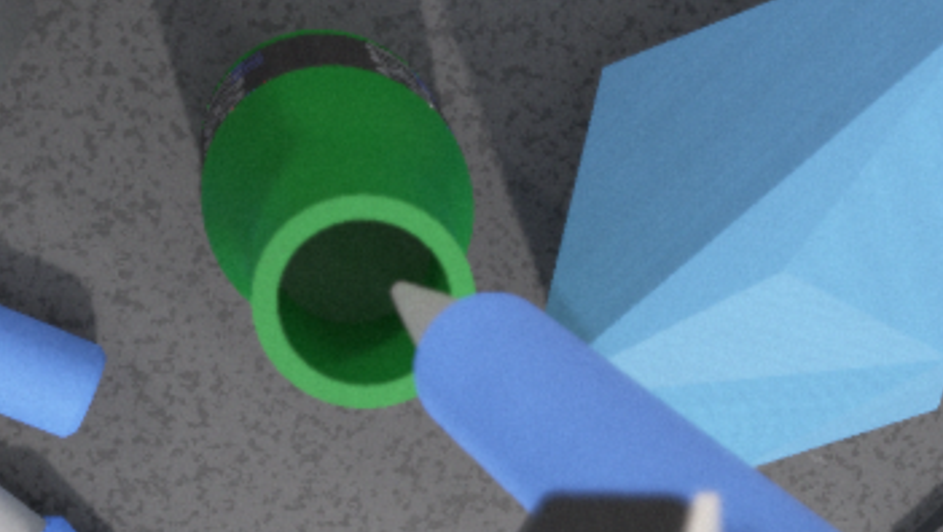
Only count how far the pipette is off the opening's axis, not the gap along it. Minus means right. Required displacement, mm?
2.6 mm

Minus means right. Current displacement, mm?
-2.6 mm

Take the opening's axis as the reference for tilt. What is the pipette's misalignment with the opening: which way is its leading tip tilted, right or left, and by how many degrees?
Left, 12 degrees

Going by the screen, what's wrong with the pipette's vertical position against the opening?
It's high

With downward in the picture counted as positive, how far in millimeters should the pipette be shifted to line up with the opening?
+4.1 mm
